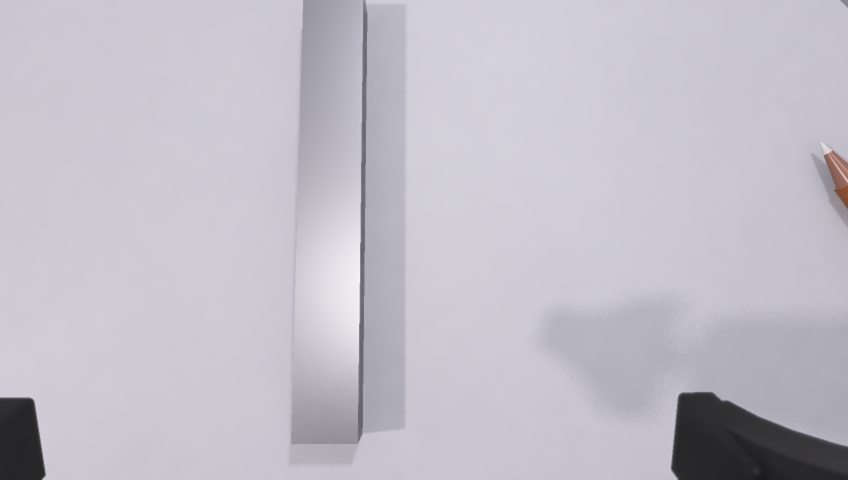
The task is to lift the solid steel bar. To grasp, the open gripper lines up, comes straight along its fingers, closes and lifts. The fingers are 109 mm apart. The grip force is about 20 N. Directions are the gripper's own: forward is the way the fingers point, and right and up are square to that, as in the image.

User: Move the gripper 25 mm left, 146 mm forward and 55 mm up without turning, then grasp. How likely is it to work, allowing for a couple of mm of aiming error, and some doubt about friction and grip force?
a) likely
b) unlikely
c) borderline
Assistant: c

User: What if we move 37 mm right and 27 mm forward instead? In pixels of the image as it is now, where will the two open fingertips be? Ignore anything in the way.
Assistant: (292, 368) and (789, 364)

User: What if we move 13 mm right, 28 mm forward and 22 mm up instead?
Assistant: (171, 269) and (687, 267)
